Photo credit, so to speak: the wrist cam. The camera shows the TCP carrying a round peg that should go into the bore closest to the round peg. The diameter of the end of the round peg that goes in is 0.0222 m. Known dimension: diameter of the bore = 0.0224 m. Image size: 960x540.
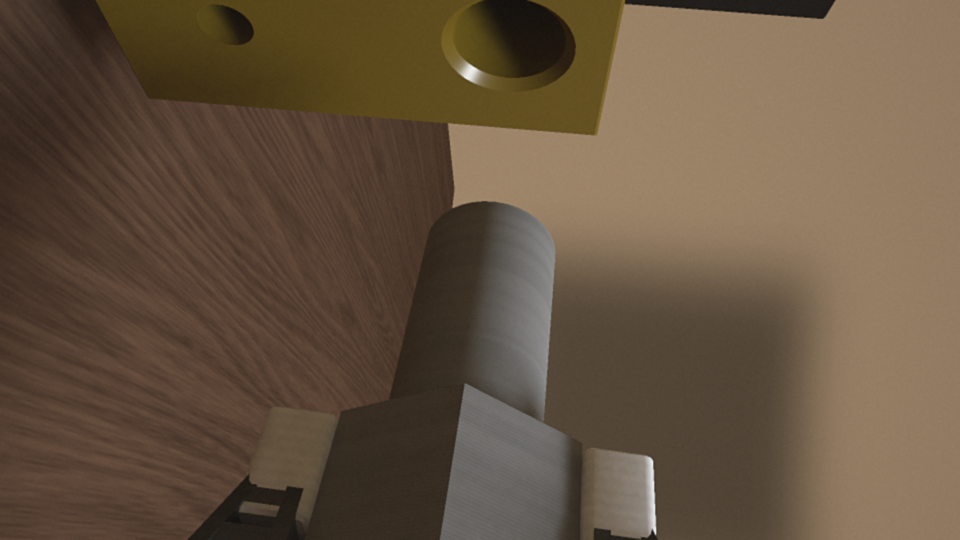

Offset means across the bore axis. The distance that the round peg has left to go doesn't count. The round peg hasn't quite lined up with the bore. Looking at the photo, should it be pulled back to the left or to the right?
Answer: It should be pulled back to the left.
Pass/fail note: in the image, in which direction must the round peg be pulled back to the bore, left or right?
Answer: Left
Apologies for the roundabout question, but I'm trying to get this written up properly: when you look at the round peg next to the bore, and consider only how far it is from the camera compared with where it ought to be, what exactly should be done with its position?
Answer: Move it closer to the camera
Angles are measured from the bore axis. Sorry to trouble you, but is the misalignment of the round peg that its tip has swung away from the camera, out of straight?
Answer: Yes
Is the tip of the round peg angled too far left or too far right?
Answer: Too far right
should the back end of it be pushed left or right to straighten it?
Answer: right
